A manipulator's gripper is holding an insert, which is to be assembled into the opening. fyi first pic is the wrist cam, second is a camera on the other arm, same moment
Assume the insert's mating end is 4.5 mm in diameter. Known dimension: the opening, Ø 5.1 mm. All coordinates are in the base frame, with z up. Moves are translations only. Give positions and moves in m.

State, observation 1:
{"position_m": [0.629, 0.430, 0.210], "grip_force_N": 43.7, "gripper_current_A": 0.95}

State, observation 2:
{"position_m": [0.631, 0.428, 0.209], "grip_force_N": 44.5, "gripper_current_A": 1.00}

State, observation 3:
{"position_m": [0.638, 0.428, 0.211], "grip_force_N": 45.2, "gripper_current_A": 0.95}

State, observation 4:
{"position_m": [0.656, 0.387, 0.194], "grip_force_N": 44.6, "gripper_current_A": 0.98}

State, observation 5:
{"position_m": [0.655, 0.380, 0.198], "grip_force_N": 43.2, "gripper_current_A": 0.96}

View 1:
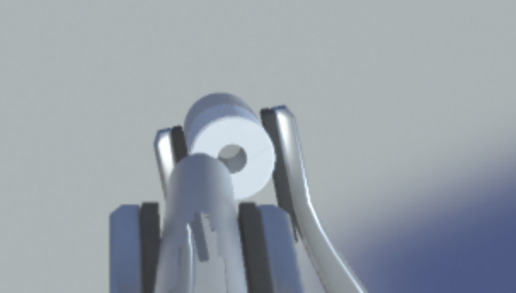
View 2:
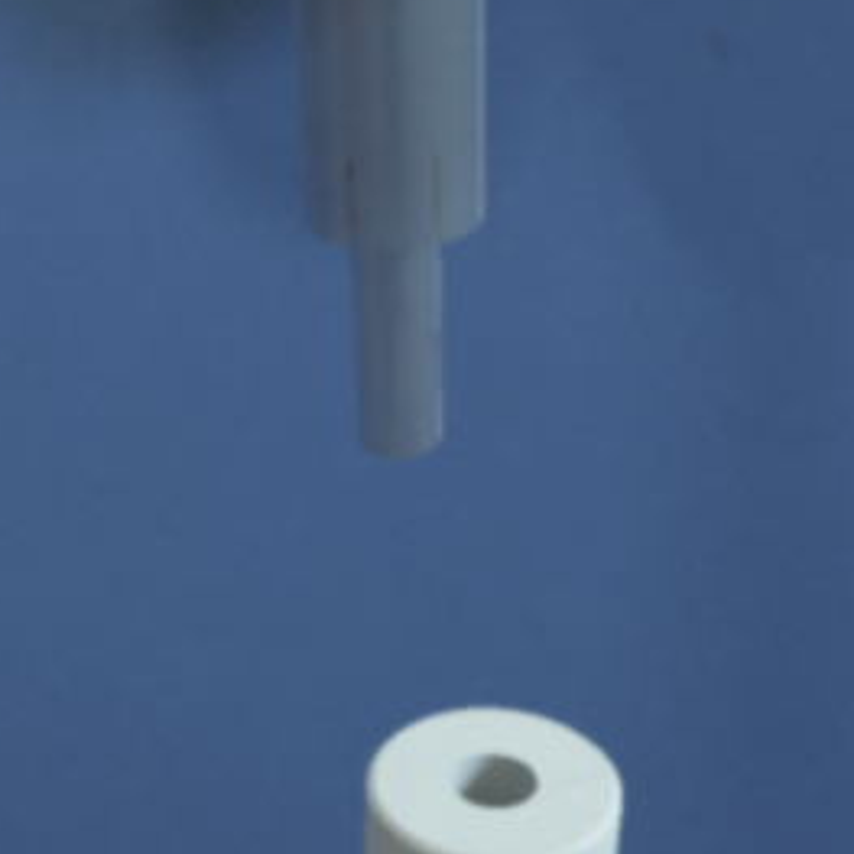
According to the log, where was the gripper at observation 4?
[0.656, 0.387, 0.194]

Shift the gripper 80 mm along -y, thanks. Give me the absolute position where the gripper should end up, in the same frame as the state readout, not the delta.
[0.655, 0.300, 0.198]
